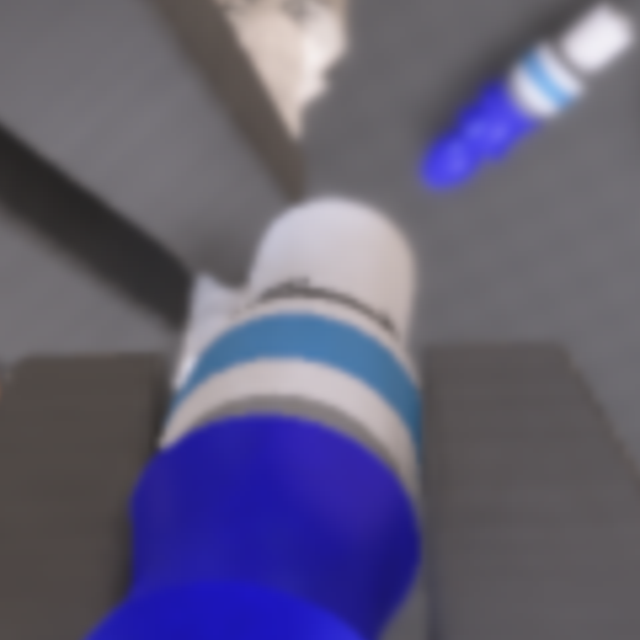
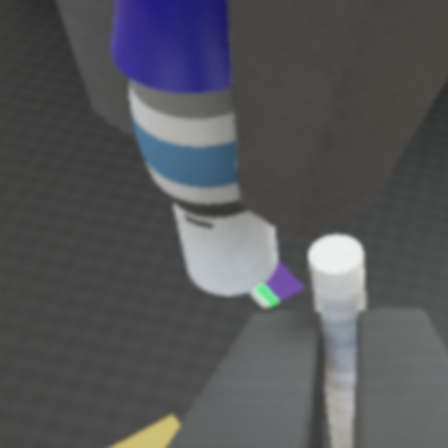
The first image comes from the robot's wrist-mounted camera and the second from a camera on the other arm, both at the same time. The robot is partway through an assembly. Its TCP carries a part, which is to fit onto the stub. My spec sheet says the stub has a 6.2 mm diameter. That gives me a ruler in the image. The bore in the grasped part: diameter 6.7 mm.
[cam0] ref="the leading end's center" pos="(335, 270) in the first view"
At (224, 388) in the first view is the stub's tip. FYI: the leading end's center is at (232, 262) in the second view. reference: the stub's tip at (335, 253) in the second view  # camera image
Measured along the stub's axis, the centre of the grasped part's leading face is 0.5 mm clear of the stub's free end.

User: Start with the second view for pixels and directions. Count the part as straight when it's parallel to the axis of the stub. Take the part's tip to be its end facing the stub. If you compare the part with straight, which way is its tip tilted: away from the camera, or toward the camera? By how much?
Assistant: Away from the camera, 4 degrees
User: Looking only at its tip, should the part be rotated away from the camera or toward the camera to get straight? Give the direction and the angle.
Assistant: Toward the camera, 4°
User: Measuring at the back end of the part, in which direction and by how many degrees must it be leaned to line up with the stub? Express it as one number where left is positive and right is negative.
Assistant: +2°
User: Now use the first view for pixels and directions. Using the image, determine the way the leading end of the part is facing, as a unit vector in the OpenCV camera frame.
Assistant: [0.06, -0.44, 0.89]
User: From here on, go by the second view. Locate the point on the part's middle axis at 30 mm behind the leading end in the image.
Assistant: (198, 50)
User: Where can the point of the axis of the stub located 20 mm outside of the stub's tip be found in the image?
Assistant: (323, 117)
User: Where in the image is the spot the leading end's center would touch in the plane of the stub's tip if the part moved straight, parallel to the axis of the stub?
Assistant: (233, 265)
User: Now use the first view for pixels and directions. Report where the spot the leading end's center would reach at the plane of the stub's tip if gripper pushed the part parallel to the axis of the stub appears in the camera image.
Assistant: (335, 266)
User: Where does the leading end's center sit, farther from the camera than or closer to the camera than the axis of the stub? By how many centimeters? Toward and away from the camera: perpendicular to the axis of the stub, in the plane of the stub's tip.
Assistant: closer, 1.01 cm
